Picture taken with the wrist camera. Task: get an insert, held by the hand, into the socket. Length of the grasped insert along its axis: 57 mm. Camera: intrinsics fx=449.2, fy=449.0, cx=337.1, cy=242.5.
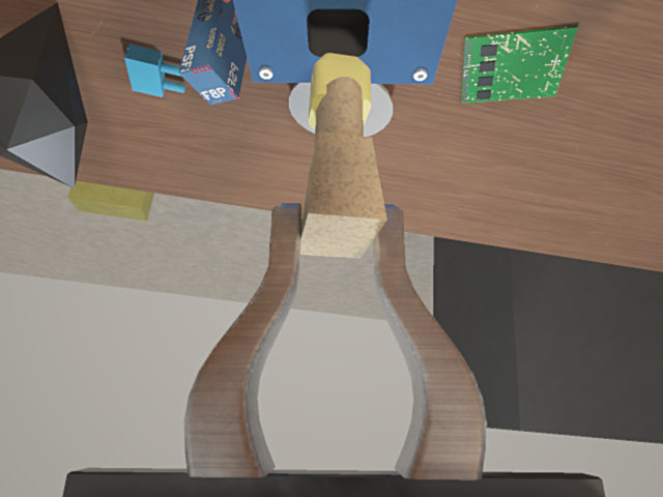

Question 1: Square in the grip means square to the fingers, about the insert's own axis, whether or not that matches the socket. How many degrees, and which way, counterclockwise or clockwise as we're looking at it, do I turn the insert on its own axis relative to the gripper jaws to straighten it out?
10.0 degrees counterclockwise
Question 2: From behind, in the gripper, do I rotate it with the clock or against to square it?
against
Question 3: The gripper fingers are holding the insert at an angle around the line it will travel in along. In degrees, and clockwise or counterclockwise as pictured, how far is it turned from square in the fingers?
10.0 degrees, clockwise
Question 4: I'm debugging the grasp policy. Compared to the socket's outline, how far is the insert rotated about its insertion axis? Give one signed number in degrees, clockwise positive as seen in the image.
10.0°
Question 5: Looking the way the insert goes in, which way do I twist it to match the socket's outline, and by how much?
Counterclockwise, 10.0°
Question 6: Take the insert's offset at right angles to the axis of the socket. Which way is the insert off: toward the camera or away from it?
Away from the camera, 2.4 mm.
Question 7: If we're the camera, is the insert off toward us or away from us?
away from us
